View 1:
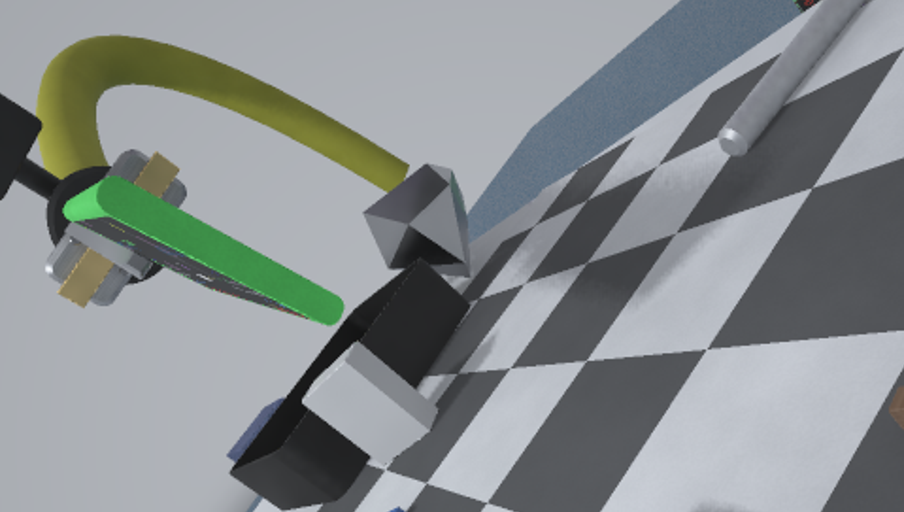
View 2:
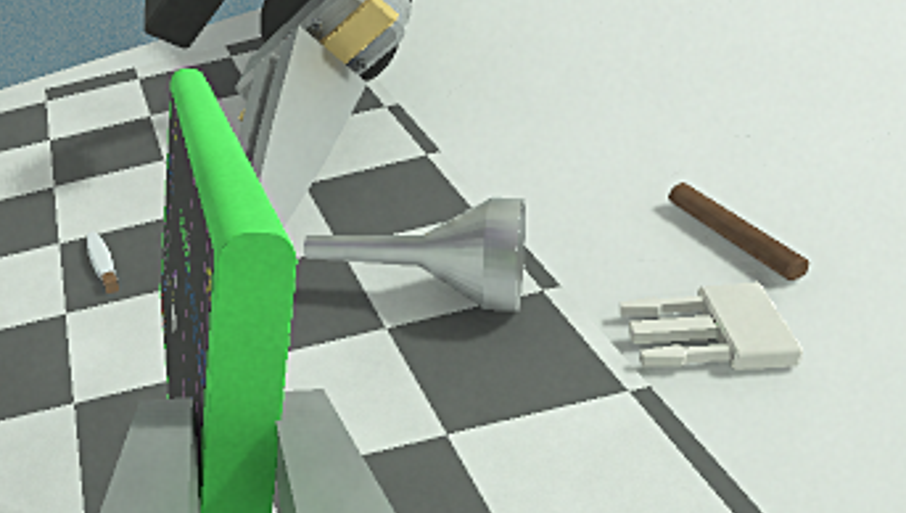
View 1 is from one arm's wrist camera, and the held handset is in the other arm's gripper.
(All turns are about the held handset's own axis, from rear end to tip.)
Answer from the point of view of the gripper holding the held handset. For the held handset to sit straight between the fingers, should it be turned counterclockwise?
yes
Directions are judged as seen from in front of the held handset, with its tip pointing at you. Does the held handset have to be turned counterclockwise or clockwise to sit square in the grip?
clockwise
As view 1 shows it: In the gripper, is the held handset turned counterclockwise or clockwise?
counterclockwise
